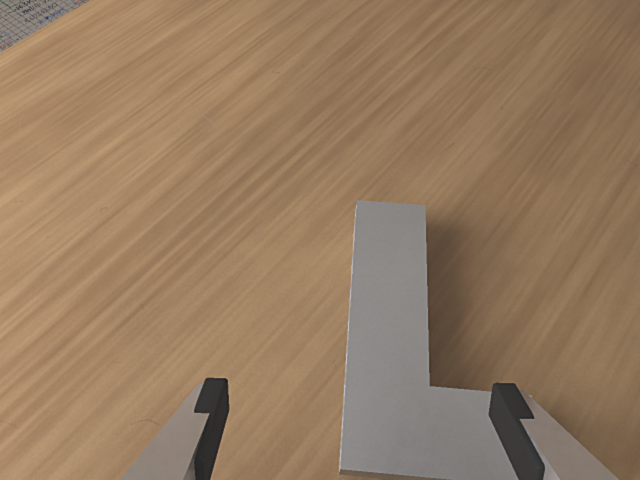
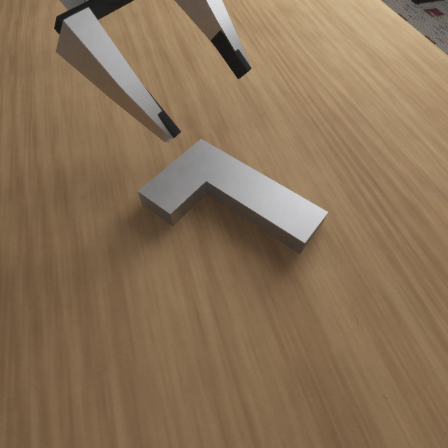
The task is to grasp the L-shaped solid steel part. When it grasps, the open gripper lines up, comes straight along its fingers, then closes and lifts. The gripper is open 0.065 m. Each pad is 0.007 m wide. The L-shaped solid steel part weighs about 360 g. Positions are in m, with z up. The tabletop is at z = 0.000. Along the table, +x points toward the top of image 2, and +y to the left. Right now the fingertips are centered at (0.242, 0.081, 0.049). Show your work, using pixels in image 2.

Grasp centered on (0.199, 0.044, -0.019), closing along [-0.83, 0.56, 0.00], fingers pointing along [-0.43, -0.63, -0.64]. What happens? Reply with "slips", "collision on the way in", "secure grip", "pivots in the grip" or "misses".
Open fingertips: (240, 263) and (288, 197)
Their height above the table: -0.019 m
Way in: a finger hits the L-shaped solid steel part at (178, 201).
Answer: collision on the way in
